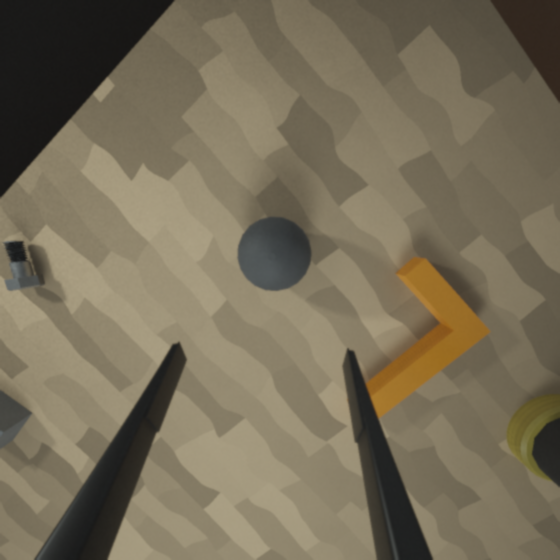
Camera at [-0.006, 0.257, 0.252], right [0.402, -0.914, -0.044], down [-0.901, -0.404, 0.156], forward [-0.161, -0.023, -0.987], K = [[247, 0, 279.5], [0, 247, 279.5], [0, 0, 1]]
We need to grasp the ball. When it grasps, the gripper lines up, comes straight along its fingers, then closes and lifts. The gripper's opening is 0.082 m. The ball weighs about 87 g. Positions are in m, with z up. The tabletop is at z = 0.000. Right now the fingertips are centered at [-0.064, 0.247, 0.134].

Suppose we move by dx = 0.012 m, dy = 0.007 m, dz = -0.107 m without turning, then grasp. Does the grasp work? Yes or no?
No
